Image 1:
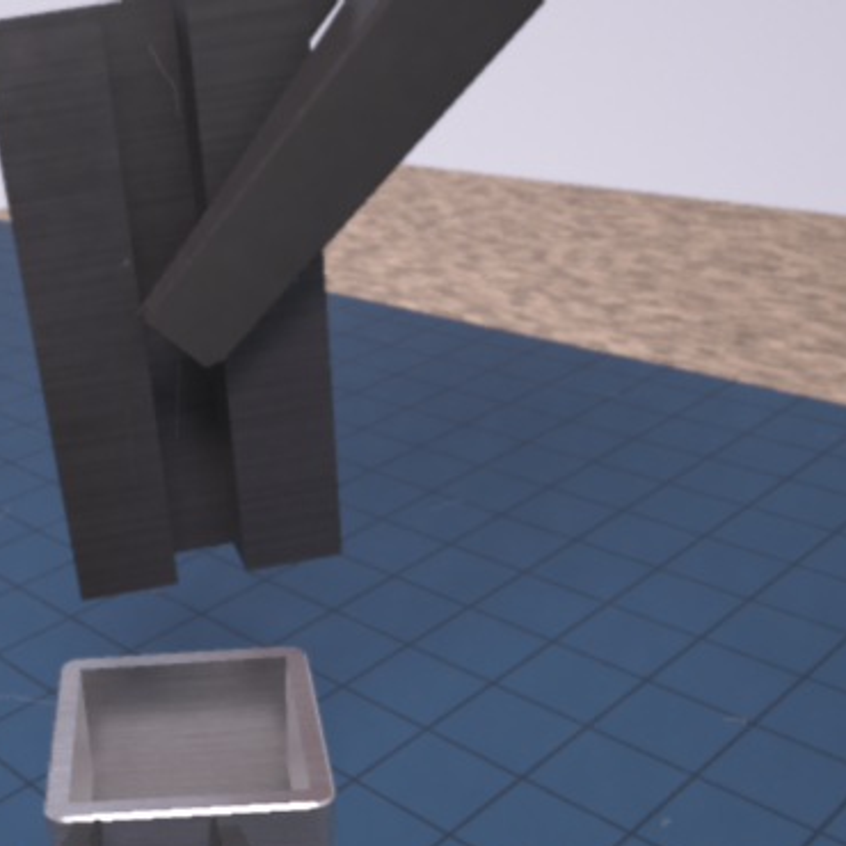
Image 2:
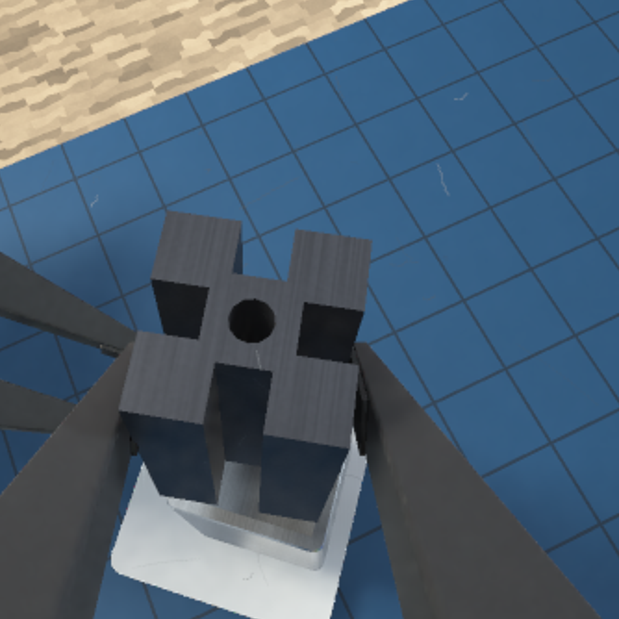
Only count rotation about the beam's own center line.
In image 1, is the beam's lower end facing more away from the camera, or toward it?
Away
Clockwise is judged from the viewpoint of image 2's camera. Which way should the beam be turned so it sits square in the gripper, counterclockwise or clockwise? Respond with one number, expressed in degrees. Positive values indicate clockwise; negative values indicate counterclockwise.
-9
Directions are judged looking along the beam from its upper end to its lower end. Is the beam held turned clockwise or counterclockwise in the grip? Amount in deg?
Clockwise, 9°
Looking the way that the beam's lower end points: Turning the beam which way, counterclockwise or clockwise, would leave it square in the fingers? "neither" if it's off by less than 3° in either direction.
Counterclockwise
